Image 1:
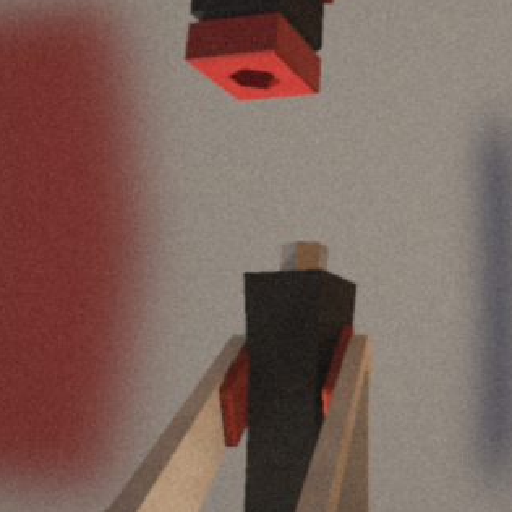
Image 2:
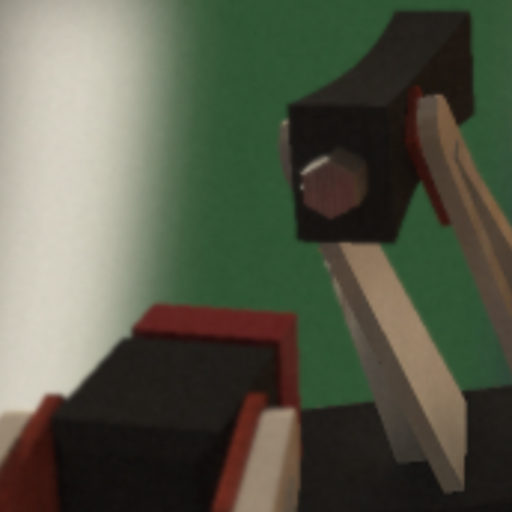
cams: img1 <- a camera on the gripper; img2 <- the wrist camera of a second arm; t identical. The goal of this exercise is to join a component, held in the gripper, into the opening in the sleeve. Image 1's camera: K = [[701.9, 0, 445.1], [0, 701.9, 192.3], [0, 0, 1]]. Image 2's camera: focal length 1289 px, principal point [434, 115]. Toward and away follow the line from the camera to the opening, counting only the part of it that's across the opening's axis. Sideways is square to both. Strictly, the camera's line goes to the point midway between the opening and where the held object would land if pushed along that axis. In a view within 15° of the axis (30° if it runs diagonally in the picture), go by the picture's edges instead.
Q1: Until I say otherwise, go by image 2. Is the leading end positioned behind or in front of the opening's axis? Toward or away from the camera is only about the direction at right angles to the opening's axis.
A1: In front
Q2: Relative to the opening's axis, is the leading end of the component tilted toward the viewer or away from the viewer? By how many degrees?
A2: 1.0° away
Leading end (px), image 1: [304, 245]
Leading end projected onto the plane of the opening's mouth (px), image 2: [268, 270]
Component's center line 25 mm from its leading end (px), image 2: [381, 127]
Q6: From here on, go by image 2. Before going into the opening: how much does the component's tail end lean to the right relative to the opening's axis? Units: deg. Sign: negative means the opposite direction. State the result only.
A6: +1.2
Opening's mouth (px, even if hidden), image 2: [229, 378]
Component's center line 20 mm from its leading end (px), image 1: [300, 378]
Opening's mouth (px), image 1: [255, 79]
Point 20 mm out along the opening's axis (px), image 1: [245, 209]
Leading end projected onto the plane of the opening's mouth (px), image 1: [312, 105]
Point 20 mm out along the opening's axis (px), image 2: [287, 295]
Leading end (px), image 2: [328, 190]
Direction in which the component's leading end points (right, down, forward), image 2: [-0.19, 0.27, -0.94]
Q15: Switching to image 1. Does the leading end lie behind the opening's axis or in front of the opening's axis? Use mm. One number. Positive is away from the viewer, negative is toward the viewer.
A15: +8.3
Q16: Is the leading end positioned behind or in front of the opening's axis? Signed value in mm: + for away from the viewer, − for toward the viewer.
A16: +8.3
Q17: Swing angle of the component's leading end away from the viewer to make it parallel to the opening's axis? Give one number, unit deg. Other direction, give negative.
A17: -0.6
